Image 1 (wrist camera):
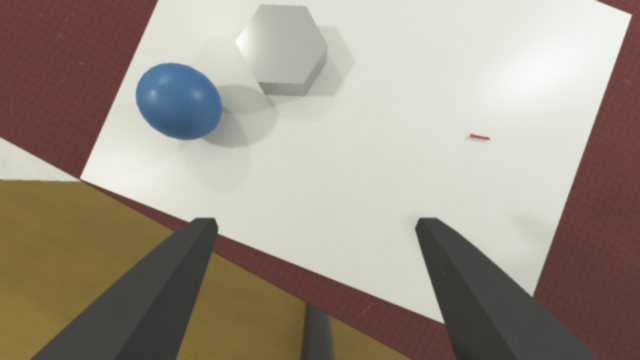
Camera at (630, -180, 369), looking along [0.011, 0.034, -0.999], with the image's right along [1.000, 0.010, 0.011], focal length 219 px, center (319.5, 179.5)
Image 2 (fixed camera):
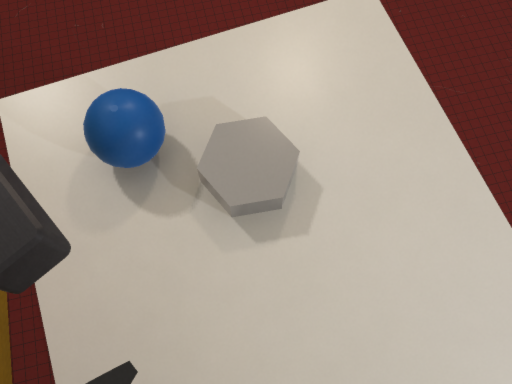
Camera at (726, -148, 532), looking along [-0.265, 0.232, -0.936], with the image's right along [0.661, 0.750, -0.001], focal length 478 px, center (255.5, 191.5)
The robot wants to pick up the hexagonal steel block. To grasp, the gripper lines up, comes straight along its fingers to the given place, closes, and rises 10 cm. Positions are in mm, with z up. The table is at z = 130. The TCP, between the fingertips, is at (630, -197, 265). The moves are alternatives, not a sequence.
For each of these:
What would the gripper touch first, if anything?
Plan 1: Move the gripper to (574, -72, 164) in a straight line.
The ball
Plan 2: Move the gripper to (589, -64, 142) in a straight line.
The ball
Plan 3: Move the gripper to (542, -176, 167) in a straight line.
Nothing
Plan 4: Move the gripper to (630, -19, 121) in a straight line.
The hexagonal steel block
